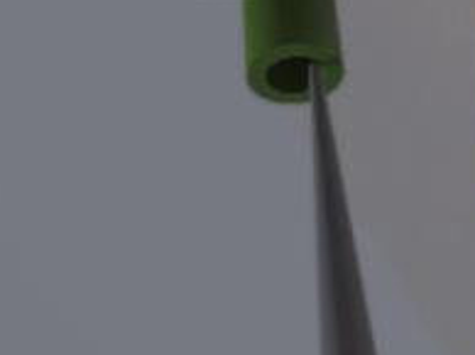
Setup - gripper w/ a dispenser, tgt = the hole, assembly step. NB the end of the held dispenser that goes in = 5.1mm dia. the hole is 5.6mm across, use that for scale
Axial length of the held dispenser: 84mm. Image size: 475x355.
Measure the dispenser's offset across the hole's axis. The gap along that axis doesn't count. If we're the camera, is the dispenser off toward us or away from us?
toward us

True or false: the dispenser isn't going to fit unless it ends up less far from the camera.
False

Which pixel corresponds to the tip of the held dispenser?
[315, 66]

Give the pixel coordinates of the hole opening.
[295, 75]

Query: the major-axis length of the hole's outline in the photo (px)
60 px

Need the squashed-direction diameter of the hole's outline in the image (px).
37 px

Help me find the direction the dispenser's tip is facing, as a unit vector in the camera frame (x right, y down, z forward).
[-0.12, -0.79, 0.60]

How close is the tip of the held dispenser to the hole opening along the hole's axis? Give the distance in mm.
0 mm

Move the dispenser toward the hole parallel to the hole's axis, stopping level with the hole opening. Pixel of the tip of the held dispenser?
[314, 65]

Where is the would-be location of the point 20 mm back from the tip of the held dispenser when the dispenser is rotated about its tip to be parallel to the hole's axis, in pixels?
[337, 269]
